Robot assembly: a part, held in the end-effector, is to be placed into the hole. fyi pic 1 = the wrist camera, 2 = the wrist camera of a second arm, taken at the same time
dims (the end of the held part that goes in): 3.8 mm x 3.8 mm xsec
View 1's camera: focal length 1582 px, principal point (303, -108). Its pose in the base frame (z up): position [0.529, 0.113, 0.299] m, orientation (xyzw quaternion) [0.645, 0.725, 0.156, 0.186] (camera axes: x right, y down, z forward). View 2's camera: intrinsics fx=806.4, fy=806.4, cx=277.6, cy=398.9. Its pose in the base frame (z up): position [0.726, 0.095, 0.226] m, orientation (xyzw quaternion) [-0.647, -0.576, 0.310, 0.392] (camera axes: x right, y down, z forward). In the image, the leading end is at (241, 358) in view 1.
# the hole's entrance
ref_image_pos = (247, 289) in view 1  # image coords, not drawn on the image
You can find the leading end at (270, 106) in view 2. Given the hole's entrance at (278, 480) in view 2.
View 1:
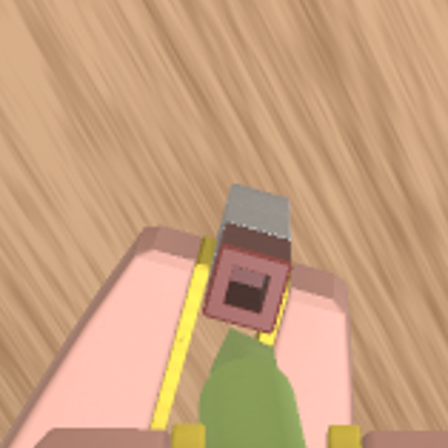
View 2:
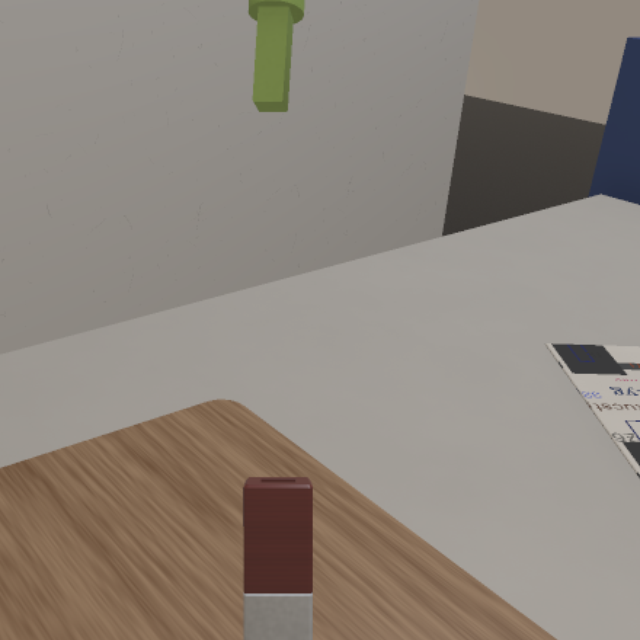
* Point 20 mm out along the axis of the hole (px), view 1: (242, 338)
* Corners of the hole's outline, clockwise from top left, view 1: (233, 266), (270, 276), (260, 313), (223, 303)
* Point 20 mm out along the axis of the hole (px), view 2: (278, 313)
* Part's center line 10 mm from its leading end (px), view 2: (275, 26)
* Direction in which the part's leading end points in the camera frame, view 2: [-0.06, 1.00, 0.02]
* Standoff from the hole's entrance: 47 mm
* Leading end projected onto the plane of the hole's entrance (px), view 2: (270, 475)
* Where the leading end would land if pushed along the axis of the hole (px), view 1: (251, 239)

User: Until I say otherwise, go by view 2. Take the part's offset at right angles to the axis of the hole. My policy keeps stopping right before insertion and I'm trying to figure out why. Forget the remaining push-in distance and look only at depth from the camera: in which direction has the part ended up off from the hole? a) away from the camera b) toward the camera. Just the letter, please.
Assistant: a

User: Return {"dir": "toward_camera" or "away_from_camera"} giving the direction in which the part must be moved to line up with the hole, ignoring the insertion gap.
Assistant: {"dir": "toward_camera"}

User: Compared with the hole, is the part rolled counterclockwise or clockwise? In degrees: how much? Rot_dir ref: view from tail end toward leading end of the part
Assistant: Clockwise, 10°

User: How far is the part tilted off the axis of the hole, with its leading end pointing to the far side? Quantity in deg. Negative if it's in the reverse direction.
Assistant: 0

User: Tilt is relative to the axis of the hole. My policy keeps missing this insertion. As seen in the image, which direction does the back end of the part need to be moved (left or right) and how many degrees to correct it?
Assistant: Left, 4 degrees

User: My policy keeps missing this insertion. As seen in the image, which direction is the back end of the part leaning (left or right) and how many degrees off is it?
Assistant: Right, 4 degrees

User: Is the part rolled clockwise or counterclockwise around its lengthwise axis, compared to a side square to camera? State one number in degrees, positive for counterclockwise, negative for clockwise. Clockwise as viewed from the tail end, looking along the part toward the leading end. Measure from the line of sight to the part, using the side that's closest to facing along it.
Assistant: -12

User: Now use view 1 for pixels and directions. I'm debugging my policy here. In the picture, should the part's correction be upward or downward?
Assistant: Downward

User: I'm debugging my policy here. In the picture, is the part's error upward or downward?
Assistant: Upward
